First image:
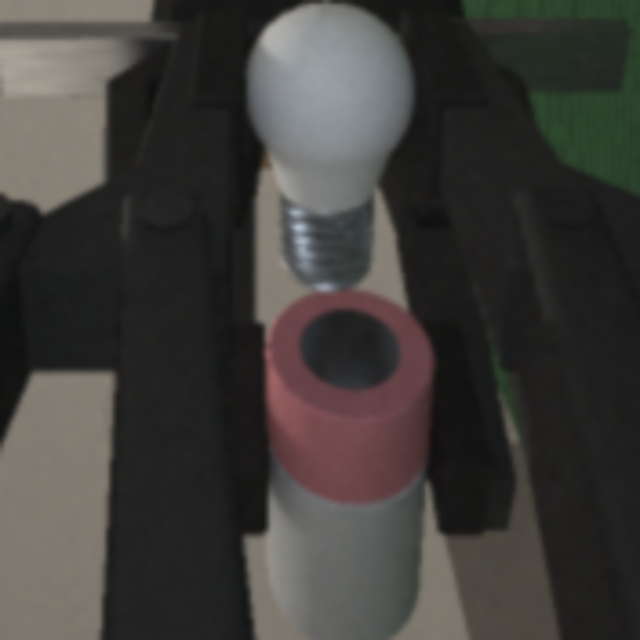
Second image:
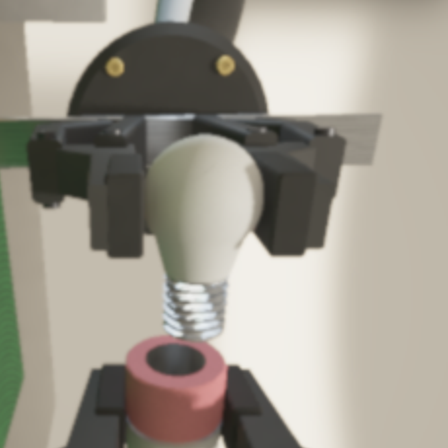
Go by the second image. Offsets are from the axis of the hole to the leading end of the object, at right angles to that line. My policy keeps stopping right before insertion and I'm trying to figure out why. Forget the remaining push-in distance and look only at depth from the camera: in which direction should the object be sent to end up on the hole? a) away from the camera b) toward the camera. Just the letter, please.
a

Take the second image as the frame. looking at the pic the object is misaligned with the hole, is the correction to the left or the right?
to the left
